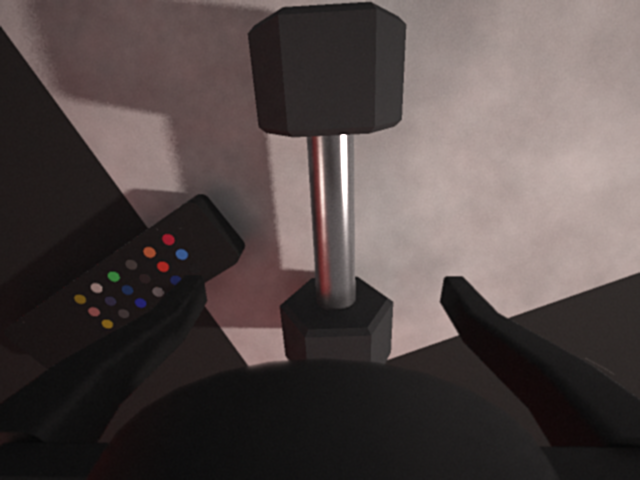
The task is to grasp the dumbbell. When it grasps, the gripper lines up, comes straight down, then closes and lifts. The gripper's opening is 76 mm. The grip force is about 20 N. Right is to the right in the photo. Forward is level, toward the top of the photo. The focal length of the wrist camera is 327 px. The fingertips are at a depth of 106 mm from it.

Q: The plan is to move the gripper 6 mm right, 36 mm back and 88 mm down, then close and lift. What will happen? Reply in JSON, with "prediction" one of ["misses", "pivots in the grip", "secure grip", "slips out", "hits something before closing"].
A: {"prediction": "pivots in the grip"}

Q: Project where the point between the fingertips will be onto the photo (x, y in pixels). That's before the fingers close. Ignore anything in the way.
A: [332, 264]
